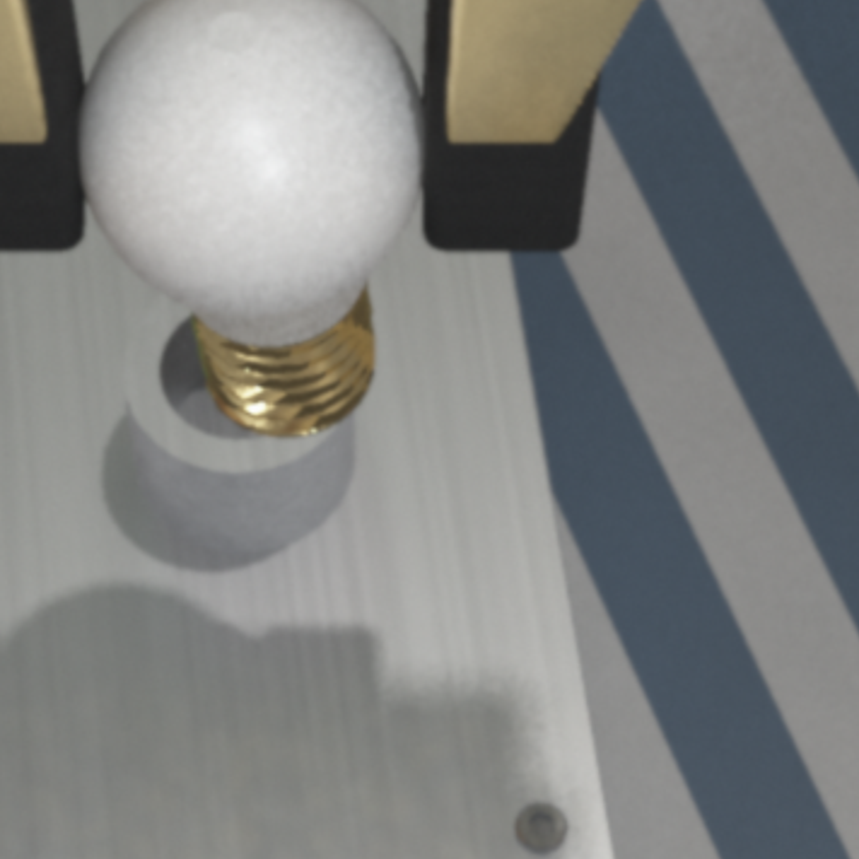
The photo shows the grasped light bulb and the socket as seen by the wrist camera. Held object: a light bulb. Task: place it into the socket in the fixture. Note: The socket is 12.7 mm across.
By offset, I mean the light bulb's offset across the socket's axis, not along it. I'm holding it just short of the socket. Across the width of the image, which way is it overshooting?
To the right.
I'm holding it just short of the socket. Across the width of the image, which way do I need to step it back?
To the left.
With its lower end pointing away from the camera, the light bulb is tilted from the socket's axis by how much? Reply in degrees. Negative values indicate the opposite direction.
-3
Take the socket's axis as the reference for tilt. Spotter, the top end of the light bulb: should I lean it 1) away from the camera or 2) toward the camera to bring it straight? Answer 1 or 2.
2
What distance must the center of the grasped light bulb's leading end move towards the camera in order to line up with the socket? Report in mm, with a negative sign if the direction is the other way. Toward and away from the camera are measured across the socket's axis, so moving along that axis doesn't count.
-15.9
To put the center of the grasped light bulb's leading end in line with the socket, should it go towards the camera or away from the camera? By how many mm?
15.9 mm away
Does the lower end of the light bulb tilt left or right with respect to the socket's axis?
Right
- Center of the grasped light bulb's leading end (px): (291, 367)
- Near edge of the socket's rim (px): (242, 439)
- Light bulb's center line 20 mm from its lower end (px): (261, 195)
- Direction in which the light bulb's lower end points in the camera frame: [0.08, 0.46, 0.88]
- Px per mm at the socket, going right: 12.7
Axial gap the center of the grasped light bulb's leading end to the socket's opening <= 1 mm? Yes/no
No
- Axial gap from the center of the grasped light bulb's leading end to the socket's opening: 27.7 mm
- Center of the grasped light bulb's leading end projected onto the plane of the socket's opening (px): (297, 546)
